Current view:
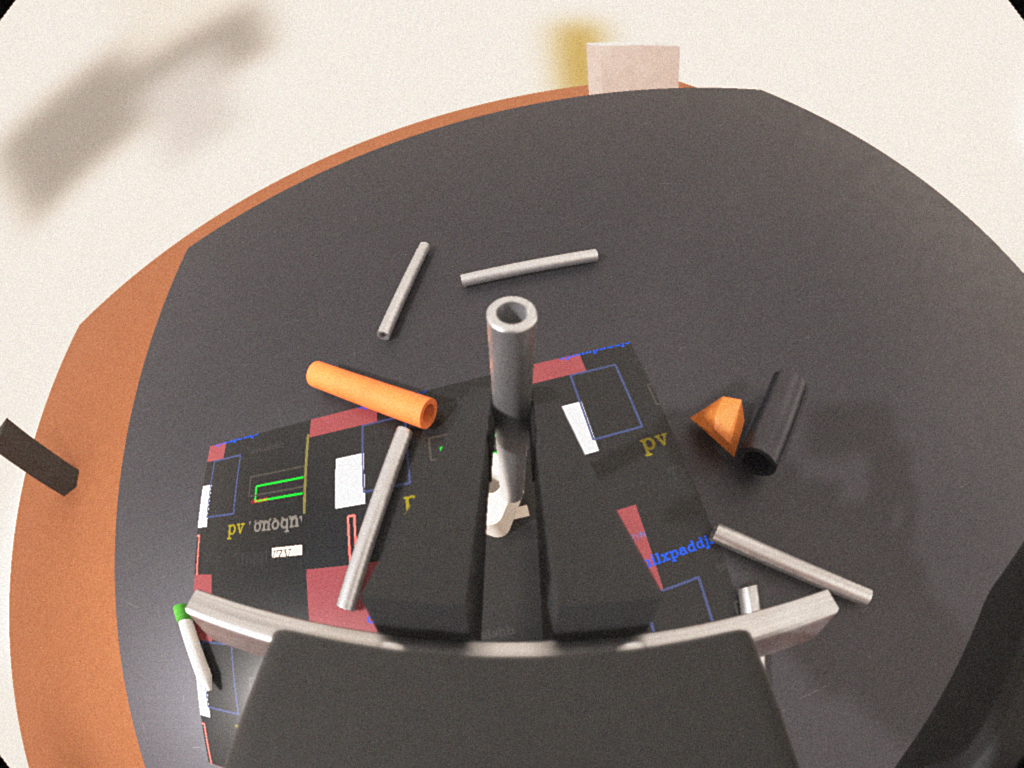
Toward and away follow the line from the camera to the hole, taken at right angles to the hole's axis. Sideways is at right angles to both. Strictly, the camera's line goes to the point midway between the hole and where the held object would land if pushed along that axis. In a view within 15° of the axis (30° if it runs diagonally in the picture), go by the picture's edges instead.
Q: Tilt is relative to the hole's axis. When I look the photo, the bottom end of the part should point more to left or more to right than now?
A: right
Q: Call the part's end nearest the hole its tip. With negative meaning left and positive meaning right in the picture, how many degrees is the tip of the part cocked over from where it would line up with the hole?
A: -6°
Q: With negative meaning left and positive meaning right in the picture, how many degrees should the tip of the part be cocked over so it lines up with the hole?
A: 6°
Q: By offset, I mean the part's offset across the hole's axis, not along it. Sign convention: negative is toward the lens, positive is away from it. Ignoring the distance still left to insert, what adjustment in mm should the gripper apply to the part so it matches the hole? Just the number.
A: 13.3
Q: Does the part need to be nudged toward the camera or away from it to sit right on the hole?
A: Away from it
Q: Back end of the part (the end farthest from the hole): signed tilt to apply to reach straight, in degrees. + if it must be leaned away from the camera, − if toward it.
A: 3°
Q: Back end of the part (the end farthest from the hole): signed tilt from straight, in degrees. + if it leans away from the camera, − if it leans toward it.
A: -3°
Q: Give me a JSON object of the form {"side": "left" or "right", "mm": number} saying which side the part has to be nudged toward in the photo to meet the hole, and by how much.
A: {"side": "left", "mm": 8.4}
